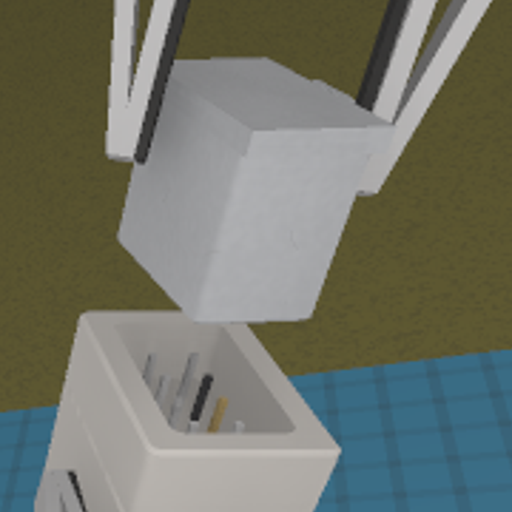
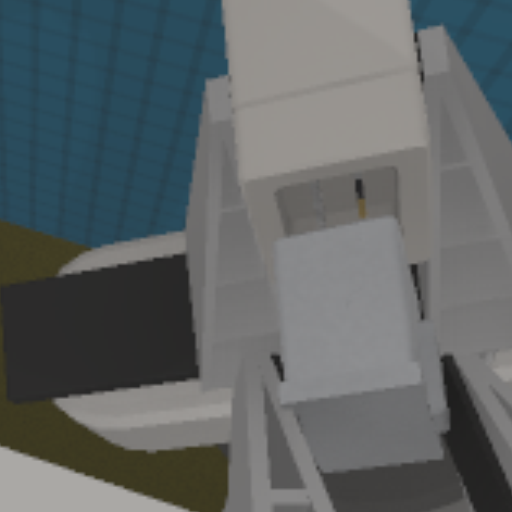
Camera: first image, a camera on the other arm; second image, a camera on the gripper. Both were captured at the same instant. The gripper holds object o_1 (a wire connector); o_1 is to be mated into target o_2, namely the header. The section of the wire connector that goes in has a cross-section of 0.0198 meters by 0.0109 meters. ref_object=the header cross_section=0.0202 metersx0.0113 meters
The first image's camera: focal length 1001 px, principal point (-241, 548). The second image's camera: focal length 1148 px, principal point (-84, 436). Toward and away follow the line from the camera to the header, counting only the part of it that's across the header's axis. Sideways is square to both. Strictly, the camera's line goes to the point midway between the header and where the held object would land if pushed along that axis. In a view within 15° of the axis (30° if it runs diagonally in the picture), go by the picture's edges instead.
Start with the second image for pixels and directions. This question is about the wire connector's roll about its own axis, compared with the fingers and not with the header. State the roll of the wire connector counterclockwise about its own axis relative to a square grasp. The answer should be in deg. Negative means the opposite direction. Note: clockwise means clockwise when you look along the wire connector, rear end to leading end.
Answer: 28.2
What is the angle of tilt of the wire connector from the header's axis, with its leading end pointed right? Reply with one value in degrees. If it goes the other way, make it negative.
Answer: 0.4
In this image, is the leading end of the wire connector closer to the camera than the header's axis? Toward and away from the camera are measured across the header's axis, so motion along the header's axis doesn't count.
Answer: Yes
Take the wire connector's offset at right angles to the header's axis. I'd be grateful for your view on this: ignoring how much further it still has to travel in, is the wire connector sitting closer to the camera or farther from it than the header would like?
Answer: closer
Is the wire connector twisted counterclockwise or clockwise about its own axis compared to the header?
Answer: Counterclockwise
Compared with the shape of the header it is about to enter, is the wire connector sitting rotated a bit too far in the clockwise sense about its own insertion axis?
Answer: No
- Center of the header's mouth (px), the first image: (199, 373)
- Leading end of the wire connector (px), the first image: (206, 276)
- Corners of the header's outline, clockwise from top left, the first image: (112, 323), (221, 323), (300, 433), (173, 433)
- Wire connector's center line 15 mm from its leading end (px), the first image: (254, 110)
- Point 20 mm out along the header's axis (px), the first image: (268, 164)
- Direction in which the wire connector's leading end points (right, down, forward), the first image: [0.01, 0.78, 0.63]
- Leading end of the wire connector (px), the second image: (348, 272)
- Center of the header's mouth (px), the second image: (341, 224)
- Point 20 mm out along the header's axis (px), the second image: (365, 406)
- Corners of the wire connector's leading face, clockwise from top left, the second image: (269, 238), (395, 211), (419, 302), (308, 322)
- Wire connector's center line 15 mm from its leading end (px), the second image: (365, 416)
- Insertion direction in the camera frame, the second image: [0.00, -0.95, 0.31]
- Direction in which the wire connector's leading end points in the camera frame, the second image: [0.02, -0.94, 0.34]
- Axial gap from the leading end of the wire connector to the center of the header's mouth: 8 mm
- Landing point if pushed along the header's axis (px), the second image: (339, 202)
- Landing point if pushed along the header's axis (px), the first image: (183, 348)
